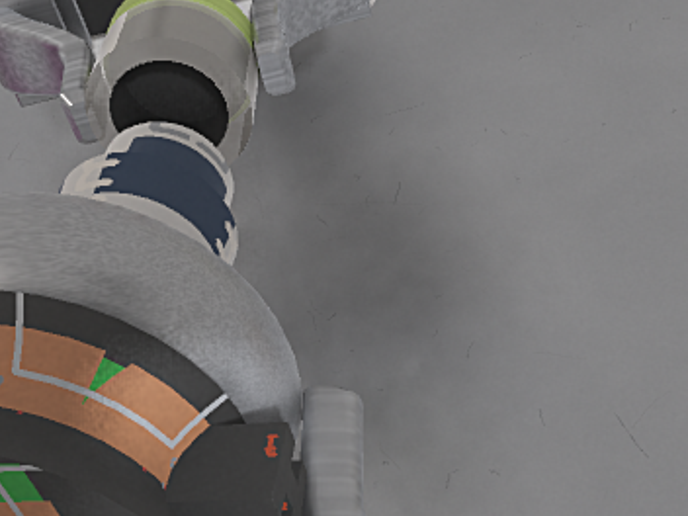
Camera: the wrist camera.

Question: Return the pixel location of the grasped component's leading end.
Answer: x=170, y=175
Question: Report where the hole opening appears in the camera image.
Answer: x=169, y=113
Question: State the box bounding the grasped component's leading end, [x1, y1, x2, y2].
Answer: [108, 122, 231, 224]
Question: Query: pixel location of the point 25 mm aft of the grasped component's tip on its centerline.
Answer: x=127, y=274
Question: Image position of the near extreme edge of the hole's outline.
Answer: x=181, y=63
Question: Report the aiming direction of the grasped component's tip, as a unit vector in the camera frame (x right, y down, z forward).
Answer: [0.11, -0.67, 0.74]
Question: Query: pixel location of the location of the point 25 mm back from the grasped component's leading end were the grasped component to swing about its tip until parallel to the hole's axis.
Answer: x=146, y=275
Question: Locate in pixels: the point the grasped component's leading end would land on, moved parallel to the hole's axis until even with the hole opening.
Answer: x=187, y=102
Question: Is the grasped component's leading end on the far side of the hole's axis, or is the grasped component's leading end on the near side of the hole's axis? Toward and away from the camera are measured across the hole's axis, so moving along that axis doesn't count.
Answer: near side
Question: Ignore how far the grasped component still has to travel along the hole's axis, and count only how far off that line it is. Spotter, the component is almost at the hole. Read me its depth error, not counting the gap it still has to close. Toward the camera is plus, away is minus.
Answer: +3 mm
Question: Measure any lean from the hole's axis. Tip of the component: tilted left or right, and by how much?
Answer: Right by 6°
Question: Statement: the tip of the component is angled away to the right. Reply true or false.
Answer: true
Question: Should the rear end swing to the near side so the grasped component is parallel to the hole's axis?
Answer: yes
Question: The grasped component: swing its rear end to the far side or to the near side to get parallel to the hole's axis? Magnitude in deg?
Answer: 2° to the near side
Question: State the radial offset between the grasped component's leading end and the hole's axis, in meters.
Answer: 0.004
